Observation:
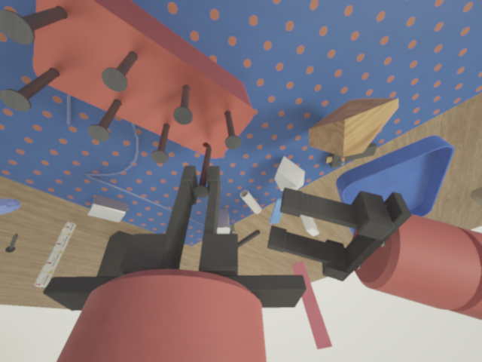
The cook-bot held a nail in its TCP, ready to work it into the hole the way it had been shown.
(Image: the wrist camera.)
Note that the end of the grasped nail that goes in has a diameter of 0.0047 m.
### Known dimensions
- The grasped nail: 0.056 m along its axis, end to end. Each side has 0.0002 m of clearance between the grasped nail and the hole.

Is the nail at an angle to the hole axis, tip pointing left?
No
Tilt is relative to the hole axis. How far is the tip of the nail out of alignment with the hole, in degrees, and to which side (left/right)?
6.8 degrees, right
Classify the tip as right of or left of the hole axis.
Right
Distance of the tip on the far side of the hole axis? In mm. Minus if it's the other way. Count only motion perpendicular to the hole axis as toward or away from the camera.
-2.2
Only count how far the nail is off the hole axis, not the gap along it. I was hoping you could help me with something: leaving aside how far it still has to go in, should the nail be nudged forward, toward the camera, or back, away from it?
back
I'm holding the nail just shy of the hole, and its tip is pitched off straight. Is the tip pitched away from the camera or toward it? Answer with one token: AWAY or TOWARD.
AWAY
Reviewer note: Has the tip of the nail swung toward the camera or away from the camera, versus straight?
The tip has swung 4.8° away from the camera.
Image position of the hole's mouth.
(205, 144)
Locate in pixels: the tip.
(209, 144)
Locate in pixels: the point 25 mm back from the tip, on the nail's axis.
(206, 162)
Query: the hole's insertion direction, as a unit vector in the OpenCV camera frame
[-0.13, -0.72, 0.68]
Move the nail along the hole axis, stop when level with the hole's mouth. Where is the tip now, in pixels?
(209, 142)
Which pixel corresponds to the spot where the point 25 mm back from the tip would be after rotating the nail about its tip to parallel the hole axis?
(210, 164)
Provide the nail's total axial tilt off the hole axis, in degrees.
8.4
